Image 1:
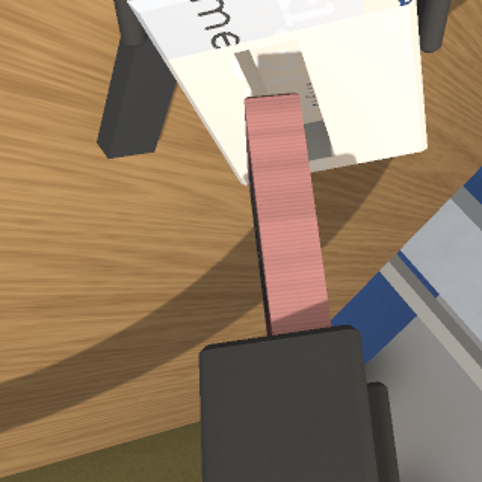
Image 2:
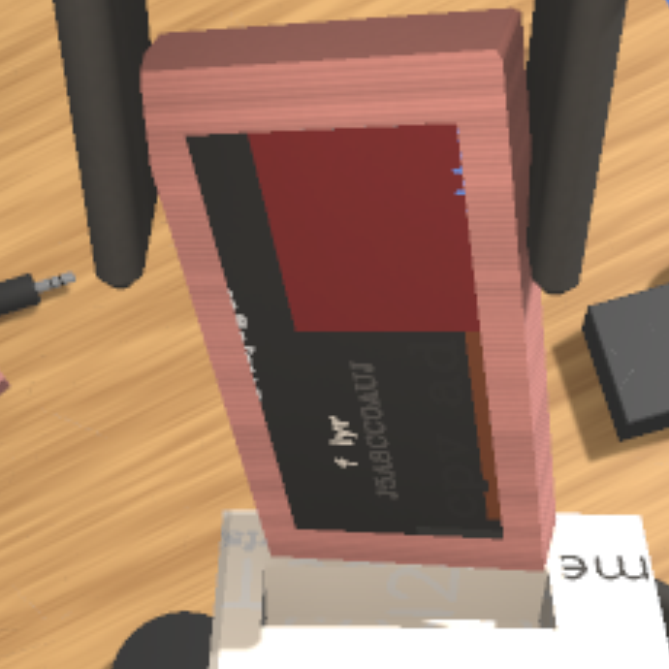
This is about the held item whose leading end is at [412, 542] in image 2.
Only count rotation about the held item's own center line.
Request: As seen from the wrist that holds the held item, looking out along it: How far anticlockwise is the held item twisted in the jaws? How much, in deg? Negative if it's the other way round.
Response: -15
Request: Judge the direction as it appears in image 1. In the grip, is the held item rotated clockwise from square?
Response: Yes
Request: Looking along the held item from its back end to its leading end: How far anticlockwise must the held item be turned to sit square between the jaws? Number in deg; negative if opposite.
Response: 15
